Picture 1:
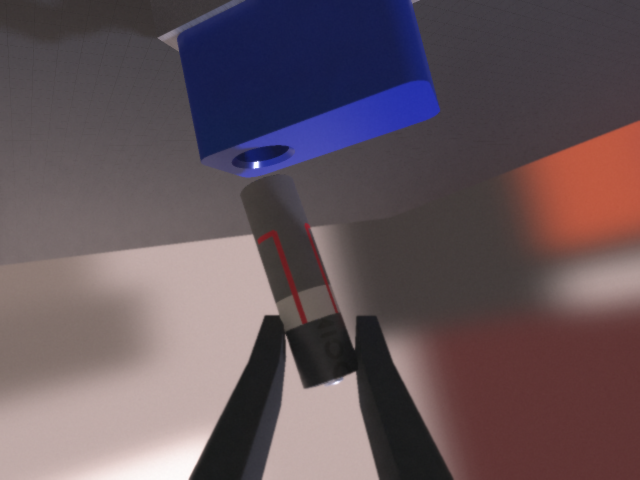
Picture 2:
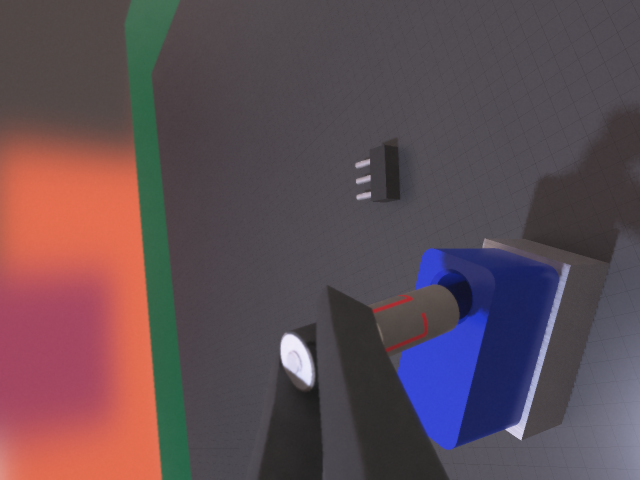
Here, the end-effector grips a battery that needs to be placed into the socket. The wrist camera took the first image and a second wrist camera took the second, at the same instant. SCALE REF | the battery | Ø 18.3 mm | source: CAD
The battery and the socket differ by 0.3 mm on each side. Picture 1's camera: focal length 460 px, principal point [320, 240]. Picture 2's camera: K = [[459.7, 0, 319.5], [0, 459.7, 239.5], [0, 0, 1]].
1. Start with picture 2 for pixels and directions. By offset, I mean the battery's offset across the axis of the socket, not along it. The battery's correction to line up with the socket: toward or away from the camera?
Away
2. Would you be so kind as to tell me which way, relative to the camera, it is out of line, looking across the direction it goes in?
Toward the camera
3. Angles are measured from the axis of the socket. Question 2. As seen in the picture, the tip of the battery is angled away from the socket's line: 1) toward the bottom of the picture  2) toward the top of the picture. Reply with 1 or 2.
2
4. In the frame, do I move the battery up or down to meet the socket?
up
